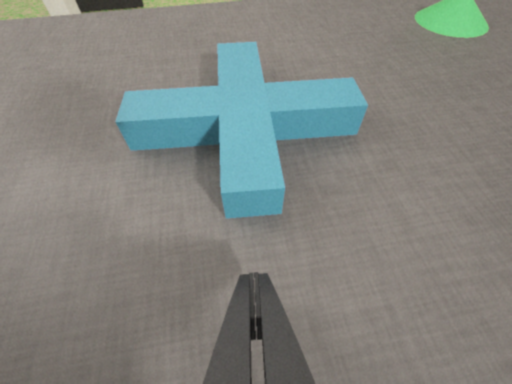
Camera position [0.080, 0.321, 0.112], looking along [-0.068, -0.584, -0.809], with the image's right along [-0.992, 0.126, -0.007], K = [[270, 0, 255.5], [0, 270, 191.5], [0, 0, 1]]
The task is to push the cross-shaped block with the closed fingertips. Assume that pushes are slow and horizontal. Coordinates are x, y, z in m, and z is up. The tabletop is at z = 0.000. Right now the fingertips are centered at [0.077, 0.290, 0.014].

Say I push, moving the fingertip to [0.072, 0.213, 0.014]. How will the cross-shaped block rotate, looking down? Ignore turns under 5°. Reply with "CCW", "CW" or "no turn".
no turn

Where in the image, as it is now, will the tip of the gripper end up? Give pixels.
[245, 135]
